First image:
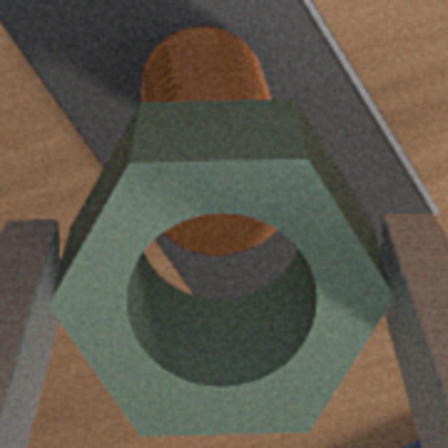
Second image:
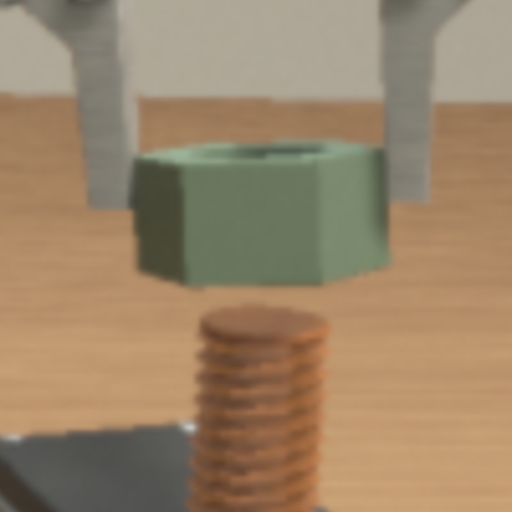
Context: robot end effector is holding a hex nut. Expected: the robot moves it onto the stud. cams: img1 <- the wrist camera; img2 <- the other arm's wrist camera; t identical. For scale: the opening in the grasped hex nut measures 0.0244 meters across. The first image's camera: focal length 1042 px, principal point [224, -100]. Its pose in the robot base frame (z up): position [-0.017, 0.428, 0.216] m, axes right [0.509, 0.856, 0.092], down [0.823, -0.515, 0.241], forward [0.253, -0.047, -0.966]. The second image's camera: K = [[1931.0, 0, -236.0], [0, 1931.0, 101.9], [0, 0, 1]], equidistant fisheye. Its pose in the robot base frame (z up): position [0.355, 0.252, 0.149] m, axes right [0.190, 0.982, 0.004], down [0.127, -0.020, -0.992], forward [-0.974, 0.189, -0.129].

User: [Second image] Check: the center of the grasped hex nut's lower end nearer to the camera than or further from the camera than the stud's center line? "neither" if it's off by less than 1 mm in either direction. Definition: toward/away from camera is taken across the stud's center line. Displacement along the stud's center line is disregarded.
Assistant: neither

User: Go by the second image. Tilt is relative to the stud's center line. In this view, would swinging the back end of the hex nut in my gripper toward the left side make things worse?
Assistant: Yes
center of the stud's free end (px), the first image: [221, 192]
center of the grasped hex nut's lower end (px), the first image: [220, 223]
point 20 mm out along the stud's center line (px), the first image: [234, 267]
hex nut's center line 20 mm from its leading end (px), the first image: [221, 299]
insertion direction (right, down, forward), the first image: [-0.09, -0.24, 0.97]
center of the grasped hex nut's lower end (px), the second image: [262, 270]
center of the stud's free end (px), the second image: [264, 320]
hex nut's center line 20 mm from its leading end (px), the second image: [259, 153]
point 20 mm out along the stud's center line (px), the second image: [270, 205]
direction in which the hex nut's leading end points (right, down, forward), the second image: [0.05, 1.00, 0.05]
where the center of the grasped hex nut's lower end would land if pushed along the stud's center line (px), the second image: [259, 319]
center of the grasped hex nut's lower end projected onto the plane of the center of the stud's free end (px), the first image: [215, 192]
